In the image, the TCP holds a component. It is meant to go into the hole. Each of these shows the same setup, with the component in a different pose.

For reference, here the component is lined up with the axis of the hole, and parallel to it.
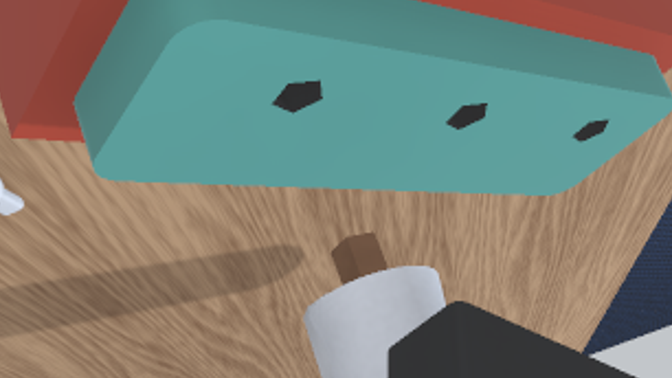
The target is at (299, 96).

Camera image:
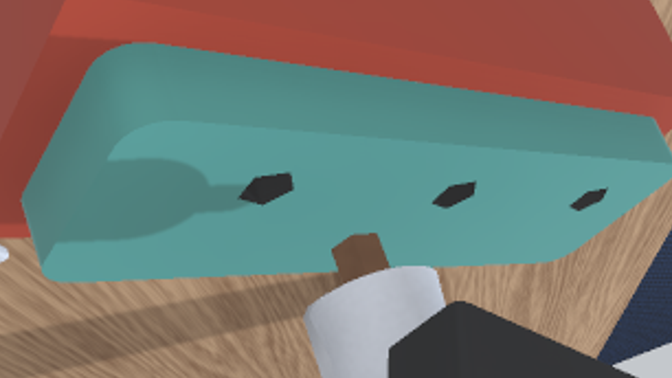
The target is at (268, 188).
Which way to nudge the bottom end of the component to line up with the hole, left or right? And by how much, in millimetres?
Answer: Left, 5.6 mm
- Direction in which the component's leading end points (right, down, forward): [-0.35, -0.91, 0.23]

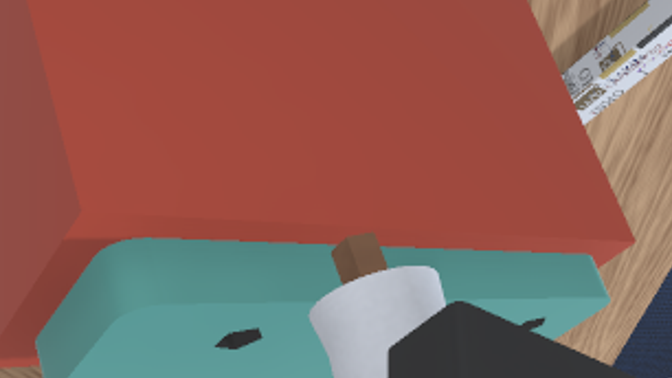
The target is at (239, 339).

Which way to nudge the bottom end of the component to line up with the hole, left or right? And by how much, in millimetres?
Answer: Left, 13.9 mm
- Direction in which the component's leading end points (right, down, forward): [-0.35, -0.91, 0.23]

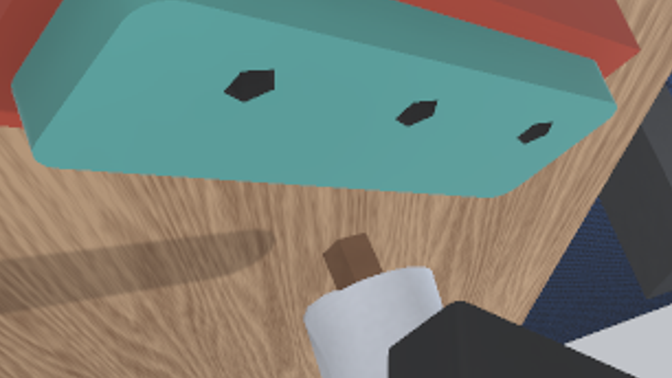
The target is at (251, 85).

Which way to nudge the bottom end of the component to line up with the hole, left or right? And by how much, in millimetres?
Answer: Left, 2.8 mm
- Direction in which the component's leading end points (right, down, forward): [-0.40, -0.90, 0.18]

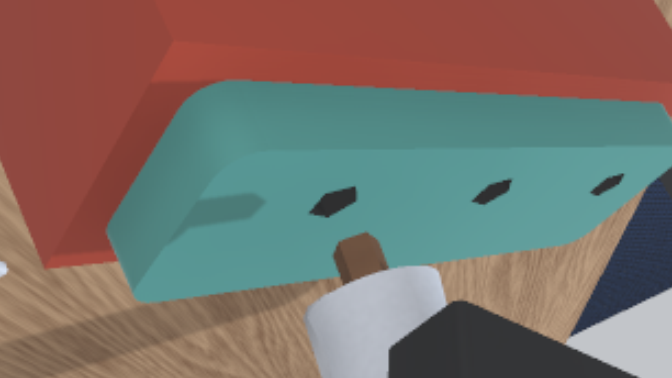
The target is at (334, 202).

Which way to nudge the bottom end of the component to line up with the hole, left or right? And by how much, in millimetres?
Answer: Right, 0.1 mm
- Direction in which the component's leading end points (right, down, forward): [-0.35, -0.91, 0.23]

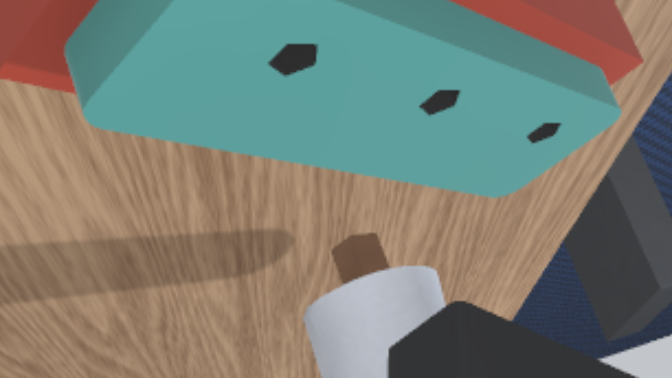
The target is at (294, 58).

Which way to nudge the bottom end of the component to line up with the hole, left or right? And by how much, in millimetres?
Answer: Right, 0.9 mm
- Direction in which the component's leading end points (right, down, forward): [-0.35, -0.91, 0.23]

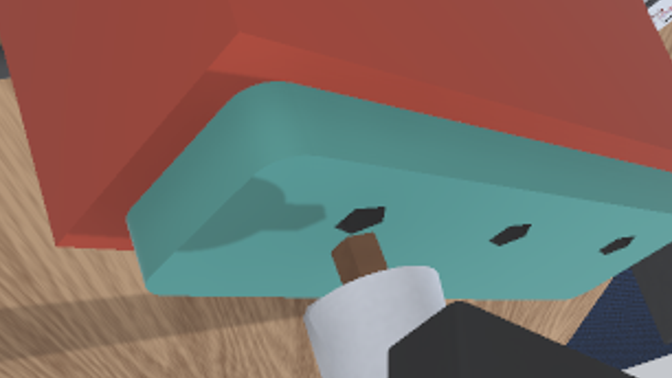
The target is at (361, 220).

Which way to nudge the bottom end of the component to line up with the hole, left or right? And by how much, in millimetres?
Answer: Right, 1.4 mm
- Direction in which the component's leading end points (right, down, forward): [-0.35, -0.91, 0.23]
